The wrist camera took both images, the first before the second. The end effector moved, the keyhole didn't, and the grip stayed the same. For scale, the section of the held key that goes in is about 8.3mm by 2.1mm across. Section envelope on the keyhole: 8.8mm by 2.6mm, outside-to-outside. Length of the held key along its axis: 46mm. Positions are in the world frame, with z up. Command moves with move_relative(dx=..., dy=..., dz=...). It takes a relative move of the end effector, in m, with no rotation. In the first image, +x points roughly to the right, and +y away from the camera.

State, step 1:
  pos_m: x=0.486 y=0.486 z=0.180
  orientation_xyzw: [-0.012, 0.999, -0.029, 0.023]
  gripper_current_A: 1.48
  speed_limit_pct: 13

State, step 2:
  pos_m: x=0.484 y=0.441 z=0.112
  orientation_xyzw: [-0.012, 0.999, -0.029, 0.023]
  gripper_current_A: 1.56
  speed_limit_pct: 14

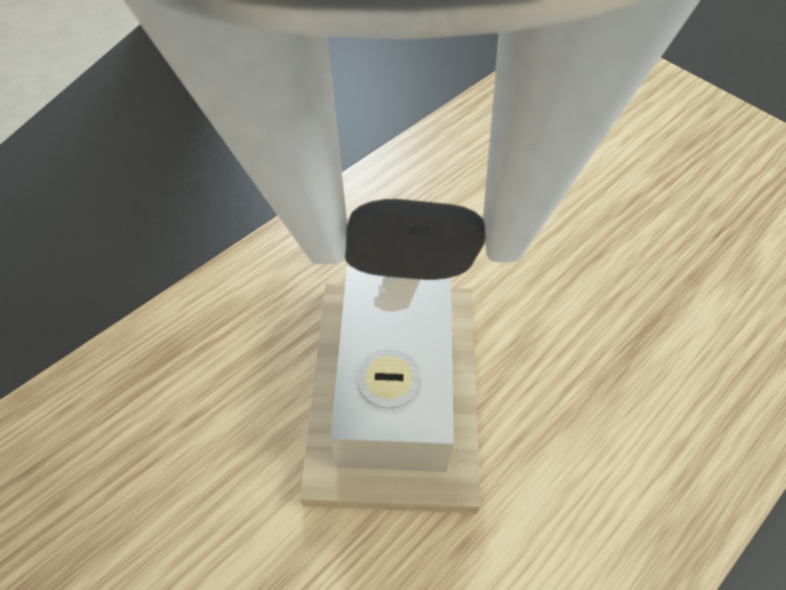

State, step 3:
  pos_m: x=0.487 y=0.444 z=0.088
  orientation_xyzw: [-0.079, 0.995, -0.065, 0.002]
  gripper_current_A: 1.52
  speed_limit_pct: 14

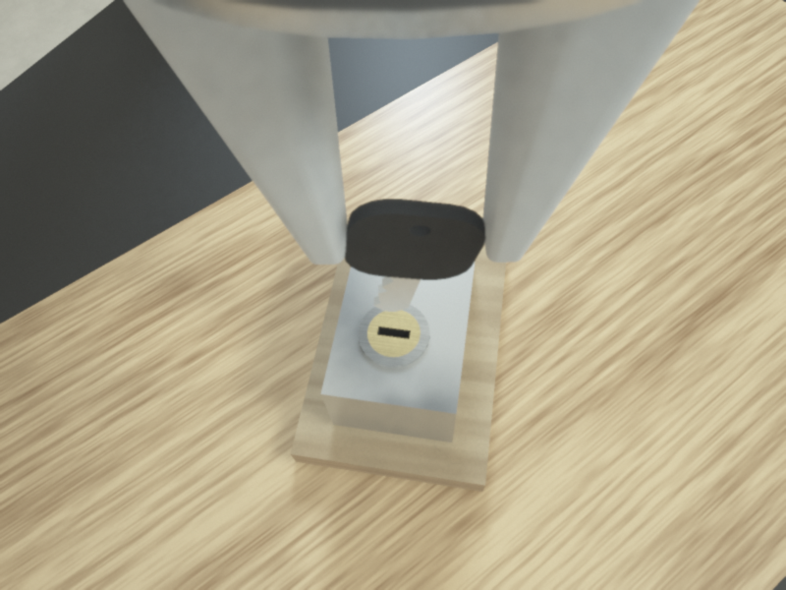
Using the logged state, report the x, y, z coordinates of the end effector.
x=0.487 y=0.444 z=0.088

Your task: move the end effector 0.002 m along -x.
move_relative(dx=-0.002, dy=0.000, dz=0.000)
